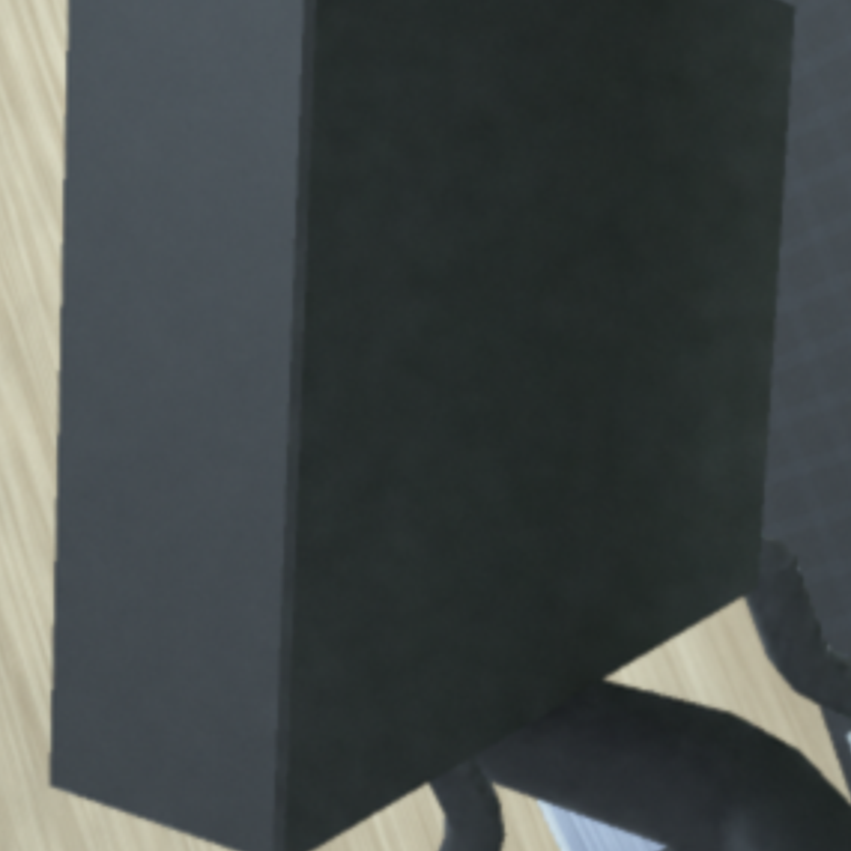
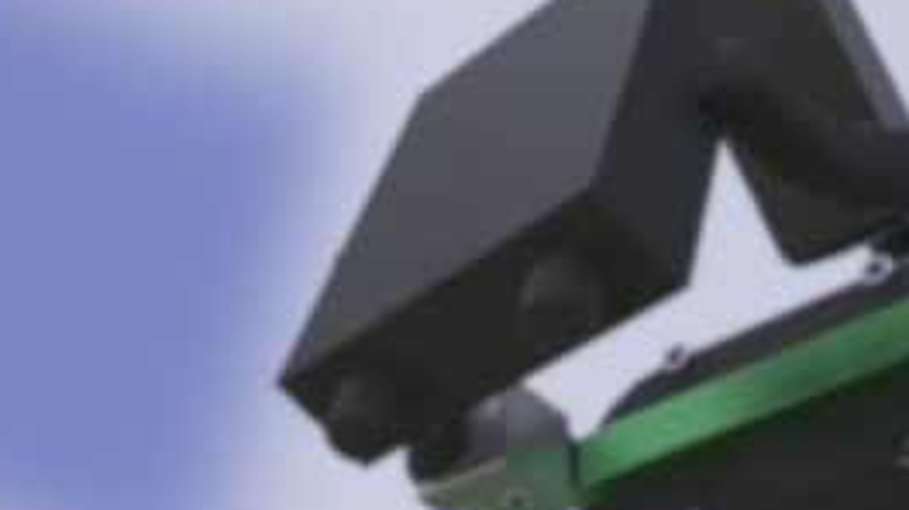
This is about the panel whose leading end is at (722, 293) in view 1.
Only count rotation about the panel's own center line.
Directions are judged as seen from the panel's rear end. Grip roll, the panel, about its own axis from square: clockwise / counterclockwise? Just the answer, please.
clockwise
